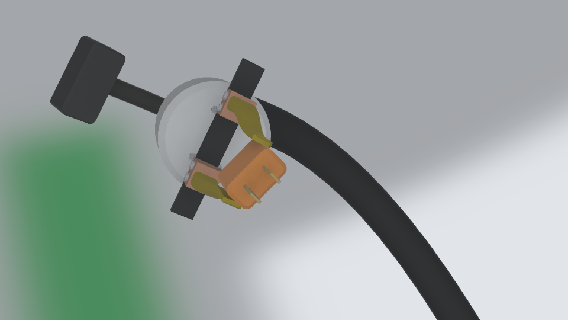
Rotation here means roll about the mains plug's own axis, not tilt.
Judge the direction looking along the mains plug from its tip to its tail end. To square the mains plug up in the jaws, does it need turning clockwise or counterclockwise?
Counterclockwise

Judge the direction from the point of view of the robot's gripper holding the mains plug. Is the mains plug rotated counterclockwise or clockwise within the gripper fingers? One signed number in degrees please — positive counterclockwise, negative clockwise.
20

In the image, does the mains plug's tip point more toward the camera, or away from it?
Toward

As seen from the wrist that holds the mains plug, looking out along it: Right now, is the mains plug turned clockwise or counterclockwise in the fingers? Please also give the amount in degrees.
Counterclockwise, 20°

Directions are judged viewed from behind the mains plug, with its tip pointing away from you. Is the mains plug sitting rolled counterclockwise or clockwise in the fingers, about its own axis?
Counterclockwise
